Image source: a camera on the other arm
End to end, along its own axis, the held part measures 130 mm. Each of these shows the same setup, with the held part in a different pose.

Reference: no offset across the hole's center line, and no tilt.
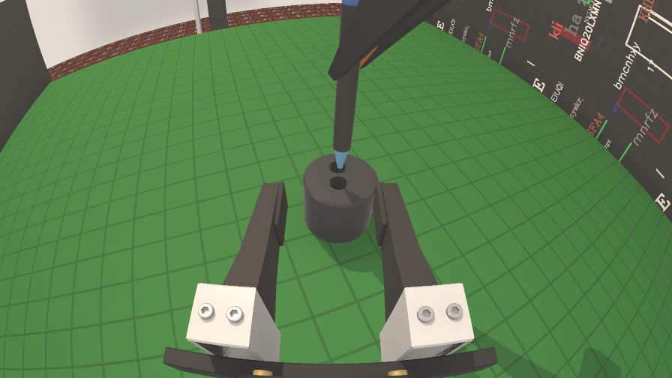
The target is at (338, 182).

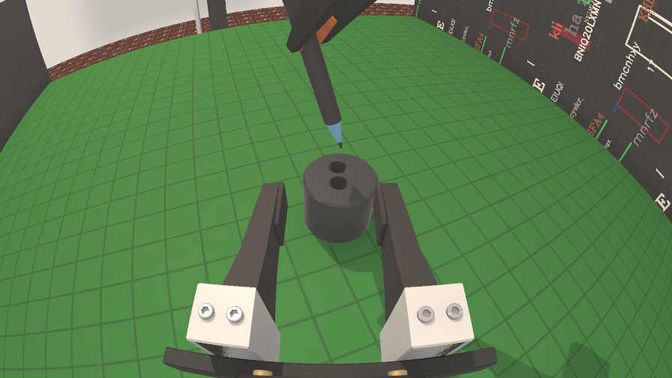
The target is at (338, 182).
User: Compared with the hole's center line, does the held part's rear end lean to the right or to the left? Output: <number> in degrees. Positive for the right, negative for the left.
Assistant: -17
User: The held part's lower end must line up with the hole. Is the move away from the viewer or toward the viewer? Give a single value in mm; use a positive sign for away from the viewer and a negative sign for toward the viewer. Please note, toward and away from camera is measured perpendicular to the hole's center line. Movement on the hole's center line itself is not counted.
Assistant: -11
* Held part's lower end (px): (341, 147)
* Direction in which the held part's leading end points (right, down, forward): [0.25, 0.67, 0.70]
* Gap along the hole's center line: 24 mm

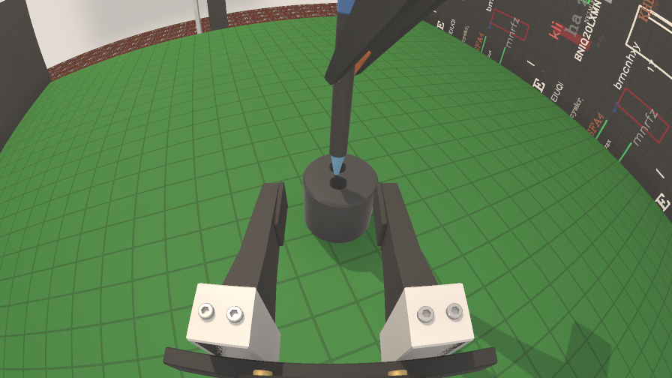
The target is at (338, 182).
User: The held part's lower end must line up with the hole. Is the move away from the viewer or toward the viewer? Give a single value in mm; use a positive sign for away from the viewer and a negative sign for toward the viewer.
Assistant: 1
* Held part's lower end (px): (335, 180)
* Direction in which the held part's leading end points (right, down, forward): [-0.05, 0.75, 0.66]
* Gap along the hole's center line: 4 mm

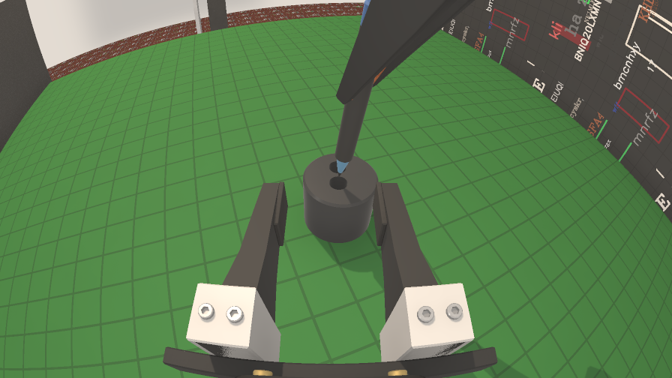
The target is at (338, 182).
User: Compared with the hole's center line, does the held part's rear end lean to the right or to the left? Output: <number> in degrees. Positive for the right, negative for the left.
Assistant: 5
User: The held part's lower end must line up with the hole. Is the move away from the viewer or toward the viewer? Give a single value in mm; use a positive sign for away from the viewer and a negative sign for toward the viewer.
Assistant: 0
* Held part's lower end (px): (339, 175)
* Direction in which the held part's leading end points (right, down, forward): [-0.11, 0.52, 0.85]
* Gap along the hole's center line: 7 mm

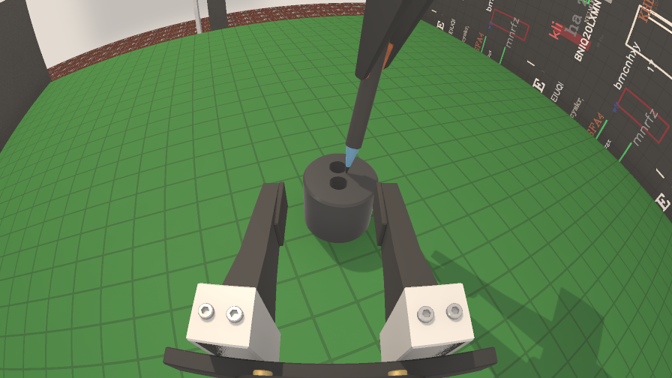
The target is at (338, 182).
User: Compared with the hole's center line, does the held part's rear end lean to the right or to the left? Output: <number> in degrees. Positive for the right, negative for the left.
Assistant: 7
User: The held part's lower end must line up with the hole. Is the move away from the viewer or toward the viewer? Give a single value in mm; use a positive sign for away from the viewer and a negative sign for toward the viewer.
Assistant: -11
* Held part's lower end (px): (346, 172)
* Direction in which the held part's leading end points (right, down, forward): [-0.19, 0.80, 0.57]
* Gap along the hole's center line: 0 mm

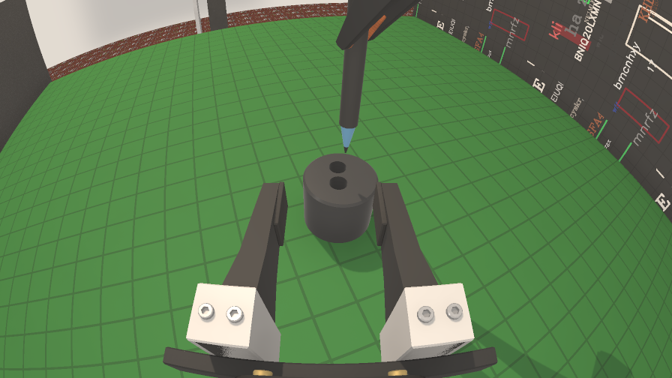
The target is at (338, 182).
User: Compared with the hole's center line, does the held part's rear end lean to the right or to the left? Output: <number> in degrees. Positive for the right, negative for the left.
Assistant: 0
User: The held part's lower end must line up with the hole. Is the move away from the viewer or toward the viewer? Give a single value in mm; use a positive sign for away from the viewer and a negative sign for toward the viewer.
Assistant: -4
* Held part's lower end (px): (345, 152)
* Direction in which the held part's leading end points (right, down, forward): [-0.04, 0.69, 0.73]
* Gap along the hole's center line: 26 mm

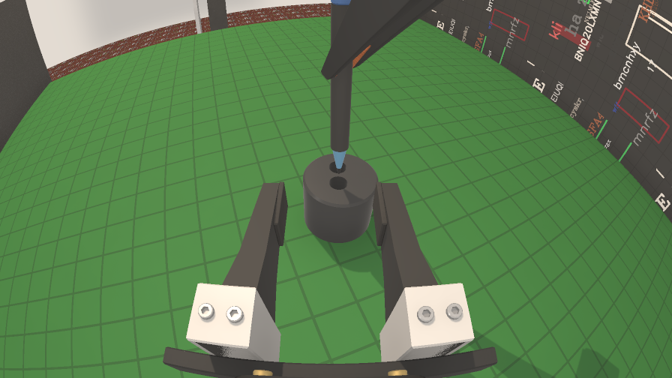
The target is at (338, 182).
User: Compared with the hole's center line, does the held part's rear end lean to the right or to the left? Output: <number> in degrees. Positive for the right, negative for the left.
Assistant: -2
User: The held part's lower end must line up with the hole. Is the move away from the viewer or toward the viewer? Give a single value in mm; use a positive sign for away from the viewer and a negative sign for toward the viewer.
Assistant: 1
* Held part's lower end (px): (338, 173)
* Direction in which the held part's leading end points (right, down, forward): [0.00, 0.70, 0.72]
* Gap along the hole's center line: 10 mm

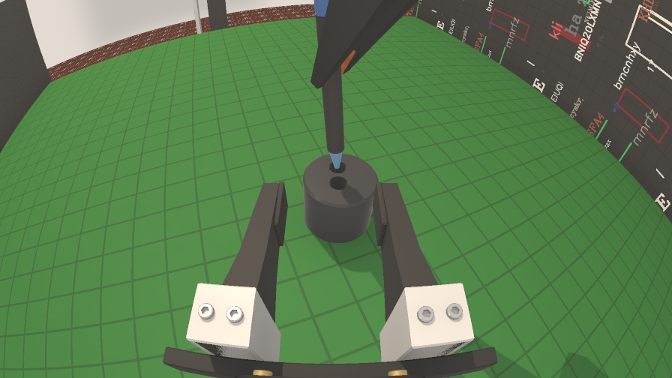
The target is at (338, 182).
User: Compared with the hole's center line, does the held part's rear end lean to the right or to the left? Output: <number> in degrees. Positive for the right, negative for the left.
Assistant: -6
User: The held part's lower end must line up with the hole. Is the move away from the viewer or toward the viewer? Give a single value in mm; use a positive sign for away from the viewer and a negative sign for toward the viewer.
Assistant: -7
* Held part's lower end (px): (337, 172)
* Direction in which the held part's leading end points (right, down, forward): [0.06, 0.67, 0.74]
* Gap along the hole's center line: 4 mm
